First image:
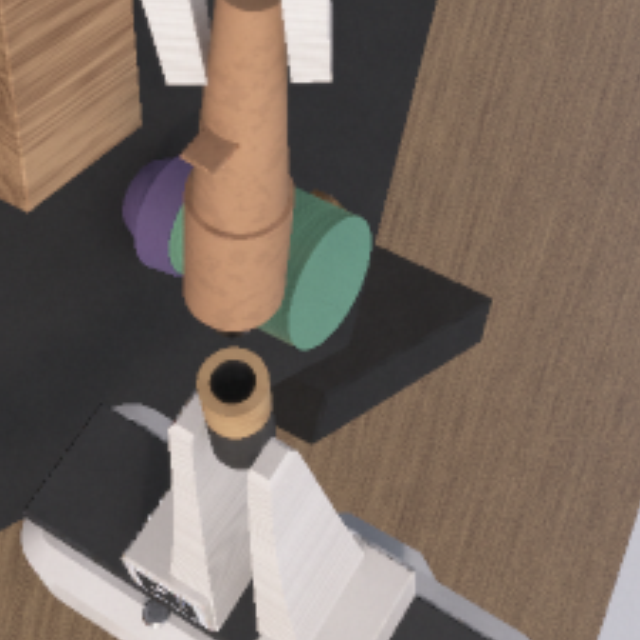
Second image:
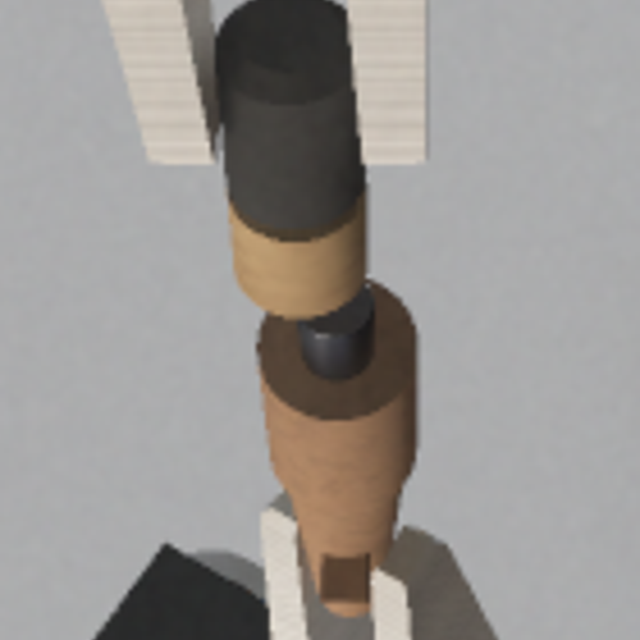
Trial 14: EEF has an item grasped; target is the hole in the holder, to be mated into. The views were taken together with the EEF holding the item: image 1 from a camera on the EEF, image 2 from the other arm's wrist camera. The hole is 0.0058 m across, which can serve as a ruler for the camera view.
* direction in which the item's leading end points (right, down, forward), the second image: [0.04, -0.46, -0.89]
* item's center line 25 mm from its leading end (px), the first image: (238, 205)
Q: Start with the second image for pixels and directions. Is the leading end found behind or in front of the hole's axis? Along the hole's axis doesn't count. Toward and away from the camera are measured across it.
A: behind
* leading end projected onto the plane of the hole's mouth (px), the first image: (237, 349)
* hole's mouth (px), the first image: (232, 381)
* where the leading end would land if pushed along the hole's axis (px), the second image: (331, 216)
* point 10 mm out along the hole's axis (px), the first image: (227, 353)
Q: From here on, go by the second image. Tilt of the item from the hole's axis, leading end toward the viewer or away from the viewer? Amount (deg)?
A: toward, 9 deg
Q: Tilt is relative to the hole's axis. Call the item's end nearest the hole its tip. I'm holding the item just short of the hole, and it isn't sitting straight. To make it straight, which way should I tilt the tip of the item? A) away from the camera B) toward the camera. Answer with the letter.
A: A
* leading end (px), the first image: (232, 318)
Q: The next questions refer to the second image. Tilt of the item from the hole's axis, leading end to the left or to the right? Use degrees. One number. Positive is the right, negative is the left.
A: -1
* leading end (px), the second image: (335, 303)
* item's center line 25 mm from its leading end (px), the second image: (342, 434)
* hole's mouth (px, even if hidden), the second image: (301, 261)
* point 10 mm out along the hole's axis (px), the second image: (305, 343)
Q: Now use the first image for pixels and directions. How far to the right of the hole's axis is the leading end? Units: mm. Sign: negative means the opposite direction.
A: 1.3
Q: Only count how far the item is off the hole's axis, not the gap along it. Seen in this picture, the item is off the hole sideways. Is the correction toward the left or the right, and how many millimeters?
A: Toward the left, 1.3 mm
